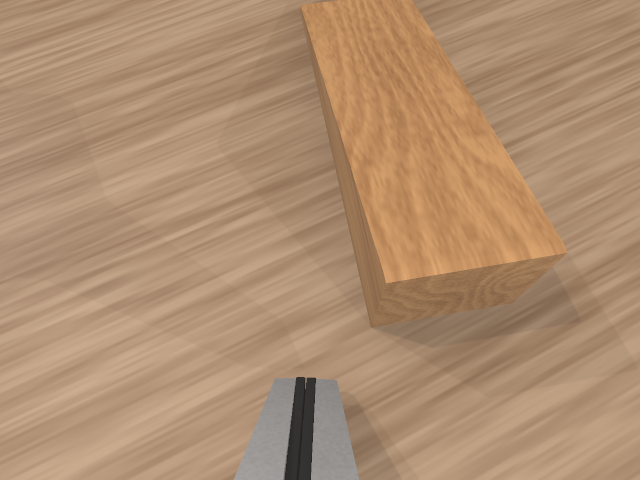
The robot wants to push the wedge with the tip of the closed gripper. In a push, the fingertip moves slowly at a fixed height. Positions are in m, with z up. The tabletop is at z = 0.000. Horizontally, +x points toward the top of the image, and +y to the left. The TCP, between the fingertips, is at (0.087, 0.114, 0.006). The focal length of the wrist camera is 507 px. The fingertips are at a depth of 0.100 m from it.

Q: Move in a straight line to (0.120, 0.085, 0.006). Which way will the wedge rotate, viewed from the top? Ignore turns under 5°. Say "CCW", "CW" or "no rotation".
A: CCW

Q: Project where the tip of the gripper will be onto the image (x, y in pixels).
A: (432, 238)
